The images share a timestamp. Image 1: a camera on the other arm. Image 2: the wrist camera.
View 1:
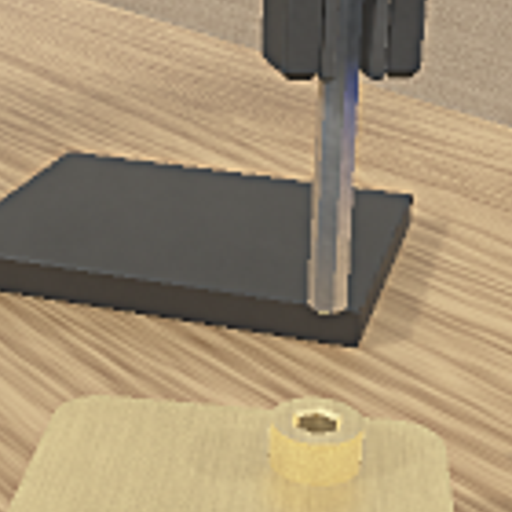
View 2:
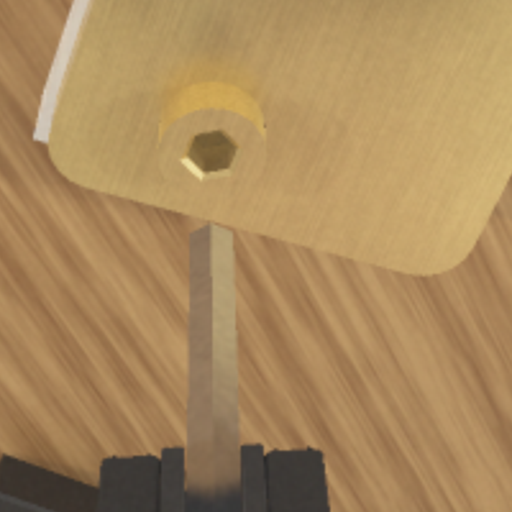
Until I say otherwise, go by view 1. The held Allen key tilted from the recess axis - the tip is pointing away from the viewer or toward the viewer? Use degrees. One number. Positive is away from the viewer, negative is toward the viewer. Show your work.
If it were straight, the held Allen key would be seen about 65° from end-on
It's seen about 69° from end-on
Its back end leans 69 - 65 = 4° away from the viewer, so its tip points toward the viewer
Answer: -4
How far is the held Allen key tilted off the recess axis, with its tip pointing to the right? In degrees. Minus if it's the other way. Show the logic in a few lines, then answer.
Tip at (327, 307)
30 mm back along its center line: (338, 82)
If it were straight, that would be at (342, 85)
The difference has a component of 4.5 px to the left
At about 8.09 px/mm, that's 4.5 / 8.09 = 0.6 mm
Its back end leans asin(0.6 / 30) = 1° that way, so its tip points to the right
Answer: 1
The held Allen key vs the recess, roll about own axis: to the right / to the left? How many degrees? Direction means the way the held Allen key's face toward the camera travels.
20° right
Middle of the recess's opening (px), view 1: (317, 420)
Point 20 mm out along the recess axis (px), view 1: (326, 285)
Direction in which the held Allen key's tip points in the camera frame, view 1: [-0.02, 0.96, 0.26]
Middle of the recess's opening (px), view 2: (212, 155)
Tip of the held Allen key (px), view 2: (211, 240)
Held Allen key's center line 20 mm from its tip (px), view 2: (212, 385)
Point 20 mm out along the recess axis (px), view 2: (214, 260)
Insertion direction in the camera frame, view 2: [-0.07, -0.43, 0.90]
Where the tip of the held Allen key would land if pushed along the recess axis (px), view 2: (210, 153)
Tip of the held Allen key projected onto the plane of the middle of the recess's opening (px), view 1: (319, 420)
